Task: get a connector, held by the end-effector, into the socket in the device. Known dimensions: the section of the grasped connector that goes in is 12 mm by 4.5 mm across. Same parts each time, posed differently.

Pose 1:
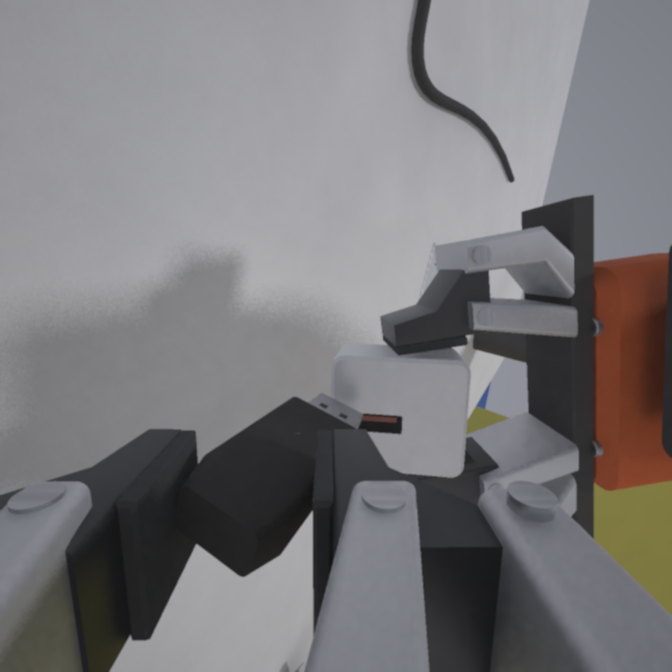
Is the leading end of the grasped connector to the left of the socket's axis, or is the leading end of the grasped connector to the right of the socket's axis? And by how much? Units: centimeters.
left, 1.0 cm
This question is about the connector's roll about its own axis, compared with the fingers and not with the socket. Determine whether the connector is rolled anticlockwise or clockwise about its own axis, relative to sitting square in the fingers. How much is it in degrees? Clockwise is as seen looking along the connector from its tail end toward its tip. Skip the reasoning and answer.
clockwise, 19°
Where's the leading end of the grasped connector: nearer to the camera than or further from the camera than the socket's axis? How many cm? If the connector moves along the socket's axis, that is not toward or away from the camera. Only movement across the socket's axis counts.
nearer, 0.3 cm
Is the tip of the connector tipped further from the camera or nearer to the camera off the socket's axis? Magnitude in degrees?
nearer, 3°
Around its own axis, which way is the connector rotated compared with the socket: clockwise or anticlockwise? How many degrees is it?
clockwise, 19°
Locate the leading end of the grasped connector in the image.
(339, 410)
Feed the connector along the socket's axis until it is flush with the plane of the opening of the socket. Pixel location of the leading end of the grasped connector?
(341, 404)

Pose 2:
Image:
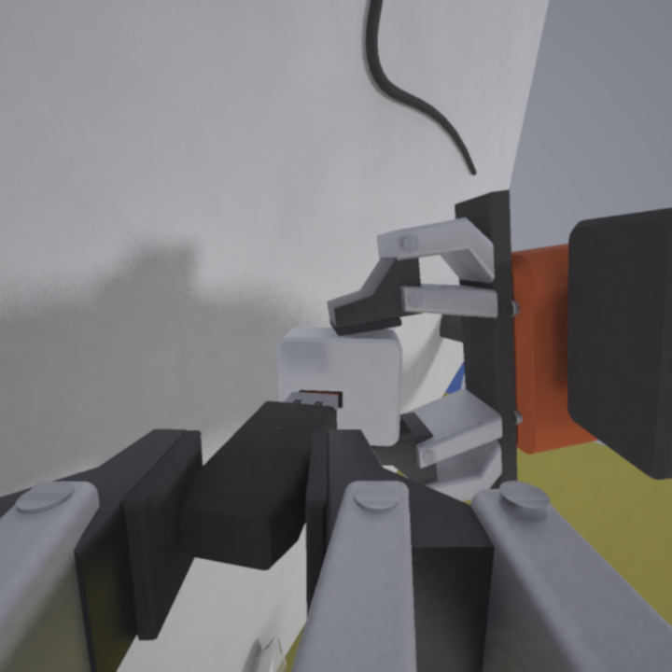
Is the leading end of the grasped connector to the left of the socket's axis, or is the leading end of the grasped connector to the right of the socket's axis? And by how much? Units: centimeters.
left, 0.1 cm
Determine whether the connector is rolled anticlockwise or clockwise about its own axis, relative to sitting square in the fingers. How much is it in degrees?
anticlockwise, 1°
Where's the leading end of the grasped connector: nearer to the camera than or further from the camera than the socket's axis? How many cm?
nearer, 0.3 cm
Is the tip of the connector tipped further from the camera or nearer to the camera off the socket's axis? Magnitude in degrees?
nearer, 4°
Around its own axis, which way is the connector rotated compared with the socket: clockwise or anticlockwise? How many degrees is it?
anticlockwise, 1°
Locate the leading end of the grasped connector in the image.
(314, 401)
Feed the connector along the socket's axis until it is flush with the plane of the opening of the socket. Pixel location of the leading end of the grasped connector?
(319, 388)

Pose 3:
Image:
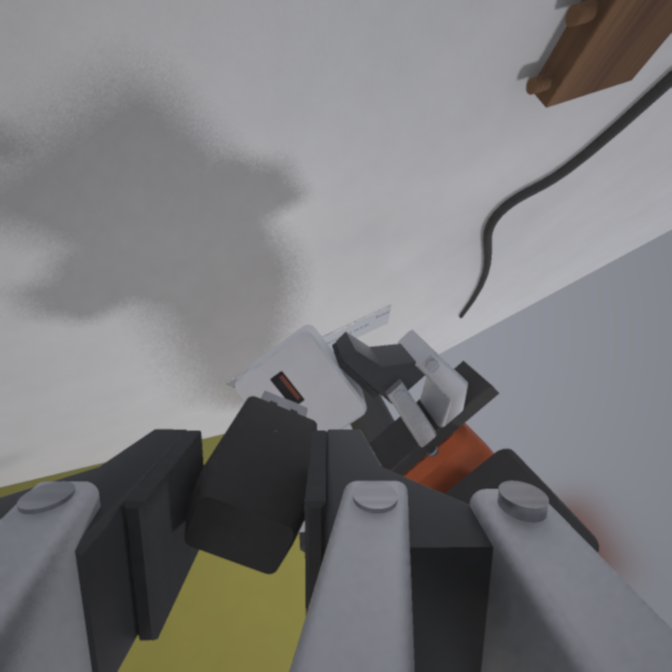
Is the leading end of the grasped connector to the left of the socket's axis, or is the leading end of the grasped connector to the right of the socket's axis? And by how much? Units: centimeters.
0.0 cm
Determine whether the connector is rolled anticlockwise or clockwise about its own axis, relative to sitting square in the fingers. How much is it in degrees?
clockwise, 23°
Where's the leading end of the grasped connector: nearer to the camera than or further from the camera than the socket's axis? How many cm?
nearer, 0.4 cm
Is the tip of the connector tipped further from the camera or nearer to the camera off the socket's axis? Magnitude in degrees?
0°
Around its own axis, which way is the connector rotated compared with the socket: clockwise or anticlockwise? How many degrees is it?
anticlockwise, 30°
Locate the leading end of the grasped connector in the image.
(283, 406)
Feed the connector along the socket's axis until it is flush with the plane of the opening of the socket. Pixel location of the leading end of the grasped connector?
(293, 378)

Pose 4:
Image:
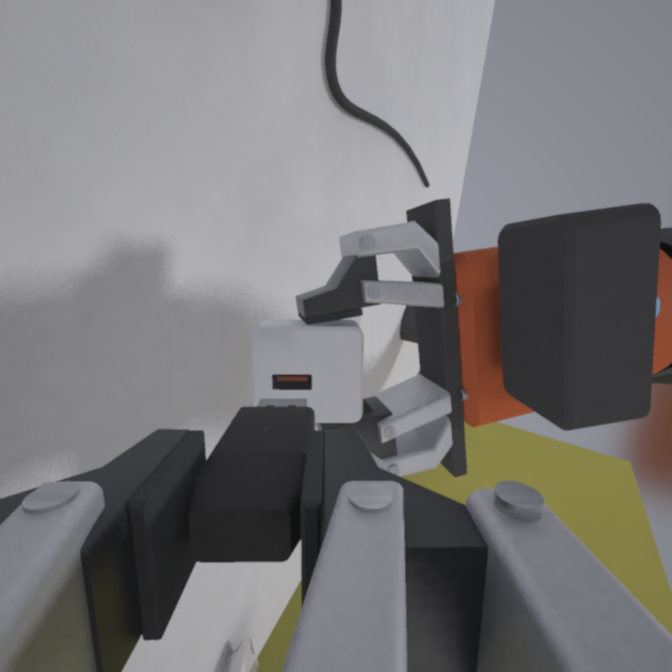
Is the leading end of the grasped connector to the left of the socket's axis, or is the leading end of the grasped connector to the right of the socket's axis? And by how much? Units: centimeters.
0.0 cm
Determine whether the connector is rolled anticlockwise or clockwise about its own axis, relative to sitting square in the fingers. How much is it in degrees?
0°
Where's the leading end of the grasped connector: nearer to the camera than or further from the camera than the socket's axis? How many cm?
0.0 cm
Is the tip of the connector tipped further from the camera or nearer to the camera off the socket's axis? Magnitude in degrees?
0°
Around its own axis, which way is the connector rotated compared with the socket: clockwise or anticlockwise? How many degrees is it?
0°
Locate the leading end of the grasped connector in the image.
(283, 406)
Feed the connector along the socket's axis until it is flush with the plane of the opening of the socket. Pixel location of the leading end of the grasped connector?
(292, 382)

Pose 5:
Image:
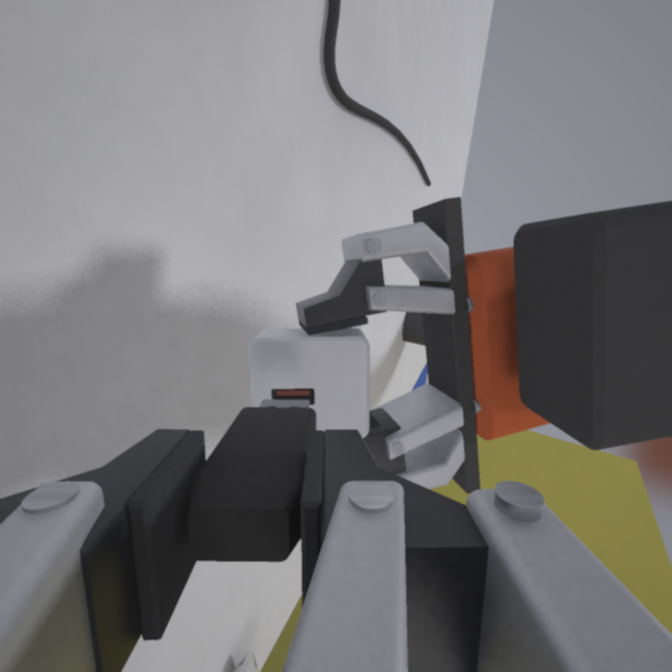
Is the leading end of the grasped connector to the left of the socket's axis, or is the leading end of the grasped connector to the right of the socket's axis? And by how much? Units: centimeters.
left, 0.1 cm
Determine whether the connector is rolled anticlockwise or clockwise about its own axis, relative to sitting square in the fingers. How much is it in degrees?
0°
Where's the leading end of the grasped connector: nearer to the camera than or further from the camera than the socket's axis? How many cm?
nearer, 0.1 cm
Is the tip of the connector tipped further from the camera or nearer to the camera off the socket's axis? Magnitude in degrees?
0°
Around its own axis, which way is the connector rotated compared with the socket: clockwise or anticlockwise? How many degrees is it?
clockwise, 1°
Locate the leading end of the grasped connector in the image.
(286, 407)
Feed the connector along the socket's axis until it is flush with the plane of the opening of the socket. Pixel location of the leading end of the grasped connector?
(291, 392)
